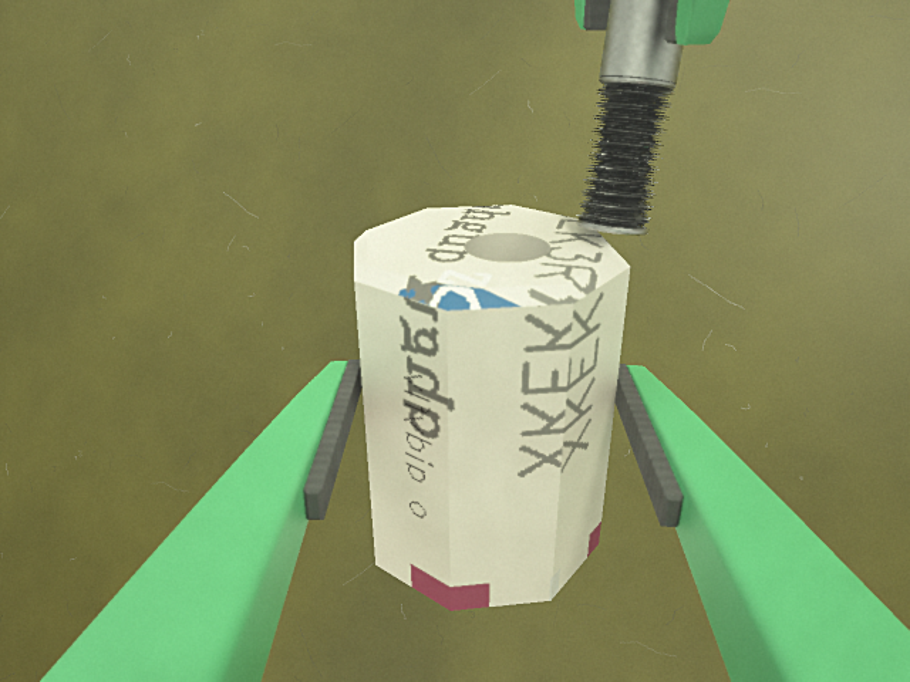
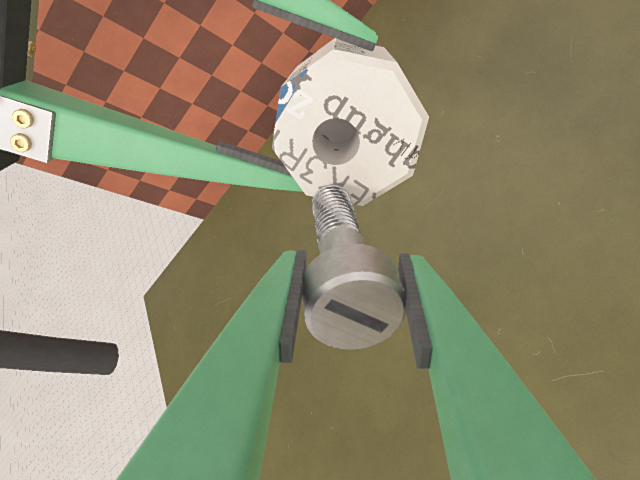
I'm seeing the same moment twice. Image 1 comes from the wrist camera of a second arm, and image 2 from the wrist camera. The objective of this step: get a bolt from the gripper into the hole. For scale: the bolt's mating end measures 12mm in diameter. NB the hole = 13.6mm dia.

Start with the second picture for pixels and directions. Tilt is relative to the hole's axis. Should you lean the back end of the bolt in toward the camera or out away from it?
toward

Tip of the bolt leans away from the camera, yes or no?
No

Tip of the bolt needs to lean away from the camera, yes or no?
Yes

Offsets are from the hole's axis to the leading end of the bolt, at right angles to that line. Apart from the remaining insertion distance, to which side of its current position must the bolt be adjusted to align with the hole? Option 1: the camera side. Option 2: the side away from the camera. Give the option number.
1

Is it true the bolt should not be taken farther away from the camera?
Yes

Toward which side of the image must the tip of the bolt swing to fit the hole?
Right
